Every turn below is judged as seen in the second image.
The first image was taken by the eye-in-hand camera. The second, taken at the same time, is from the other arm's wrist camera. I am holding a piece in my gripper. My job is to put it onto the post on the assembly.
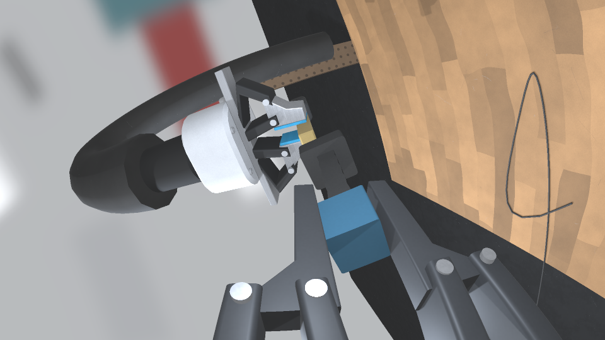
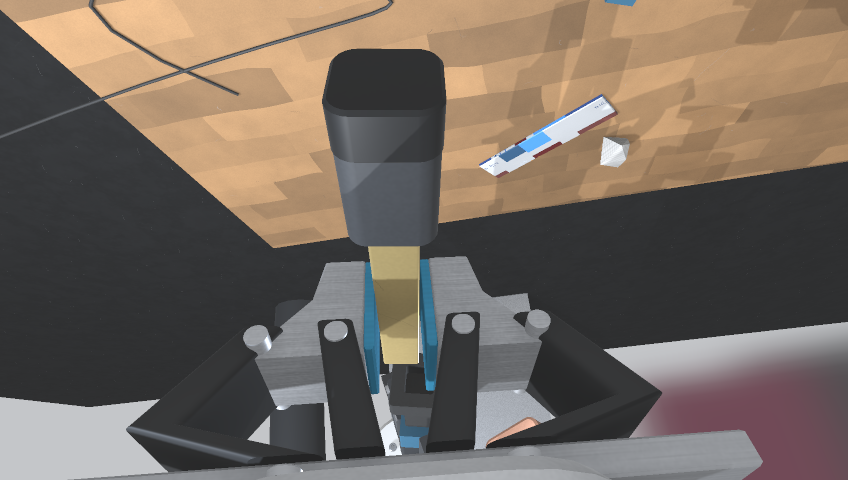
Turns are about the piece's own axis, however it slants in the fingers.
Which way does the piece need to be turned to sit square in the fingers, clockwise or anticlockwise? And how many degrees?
anticlockwise, 24°
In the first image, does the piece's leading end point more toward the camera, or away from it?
away
